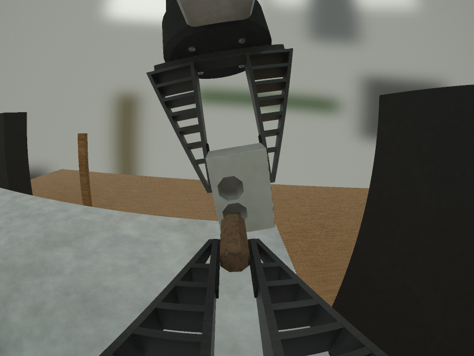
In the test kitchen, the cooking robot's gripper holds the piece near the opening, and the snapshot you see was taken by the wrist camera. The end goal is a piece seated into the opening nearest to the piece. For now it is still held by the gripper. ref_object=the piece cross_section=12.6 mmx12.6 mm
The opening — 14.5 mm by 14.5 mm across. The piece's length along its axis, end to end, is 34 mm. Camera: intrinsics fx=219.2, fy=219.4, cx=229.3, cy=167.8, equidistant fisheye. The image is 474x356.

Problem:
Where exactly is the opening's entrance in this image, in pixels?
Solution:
(235, 214)

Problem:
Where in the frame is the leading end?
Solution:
(232, 223)

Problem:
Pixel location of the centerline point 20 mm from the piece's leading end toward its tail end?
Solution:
(234, 244)

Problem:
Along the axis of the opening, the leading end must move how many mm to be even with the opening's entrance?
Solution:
12.3 mm

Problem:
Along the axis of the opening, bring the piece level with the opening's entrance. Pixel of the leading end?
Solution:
(232, 213)

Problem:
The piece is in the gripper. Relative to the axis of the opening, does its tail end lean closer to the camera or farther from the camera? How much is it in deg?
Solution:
0 degrees

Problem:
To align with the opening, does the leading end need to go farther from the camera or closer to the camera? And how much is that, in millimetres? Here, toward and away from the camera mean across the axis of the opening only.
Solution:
0.8 mm farther
